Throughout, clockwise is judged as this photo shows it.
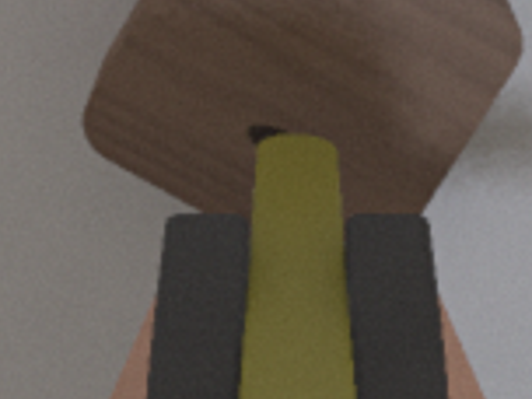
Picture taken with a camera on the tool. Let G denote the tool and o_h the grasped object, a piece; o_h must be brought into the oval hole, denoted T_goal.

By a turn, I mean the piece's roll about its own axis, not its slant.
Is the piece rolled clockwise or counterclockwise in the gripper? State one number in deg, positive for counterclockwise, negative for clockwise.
-3
